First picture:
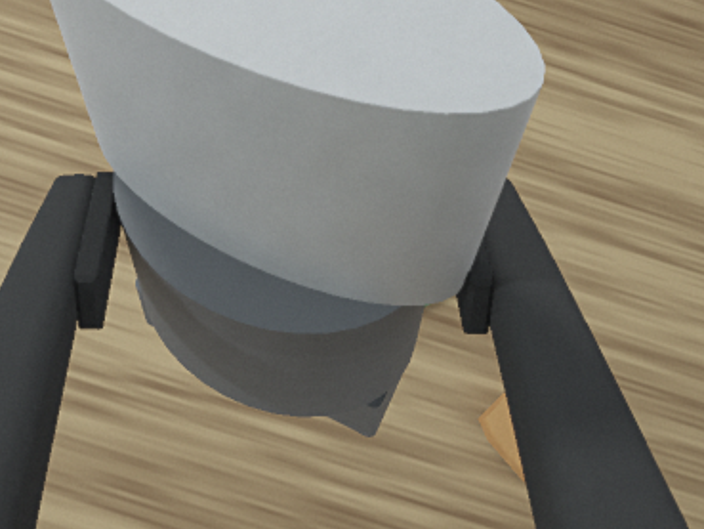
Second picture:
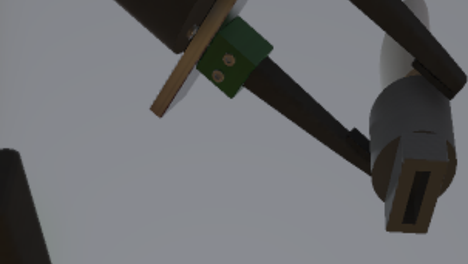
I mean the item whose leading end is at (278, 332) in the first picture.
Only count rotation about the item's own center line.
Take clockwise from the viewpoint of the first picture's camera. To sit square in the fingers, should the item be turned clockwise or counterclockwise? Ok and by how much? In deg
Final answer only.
Counterclockwise, 27°

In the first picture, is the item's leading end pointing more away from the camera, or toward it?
Away

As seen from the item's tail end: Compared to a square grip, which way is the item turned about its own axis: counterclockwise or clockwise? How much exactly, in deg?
Clockwise, 27°
